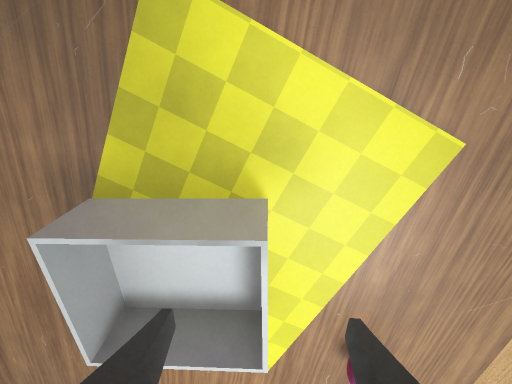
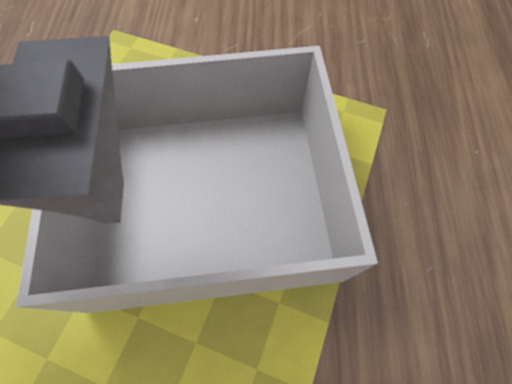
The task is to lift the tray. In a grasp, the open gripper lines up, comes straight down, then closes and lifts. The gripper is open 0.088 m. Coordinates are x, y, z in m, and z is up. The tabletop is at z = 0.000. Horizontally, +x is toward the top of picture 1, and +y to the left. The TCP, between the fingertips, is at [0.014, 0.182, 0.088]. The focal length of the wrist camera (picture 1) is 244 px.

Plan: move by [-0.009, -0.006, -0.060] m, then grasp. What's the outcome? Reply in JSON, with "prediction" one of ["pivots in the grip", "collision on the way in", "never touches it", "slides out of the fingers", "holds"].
{"prediction": "holds"}
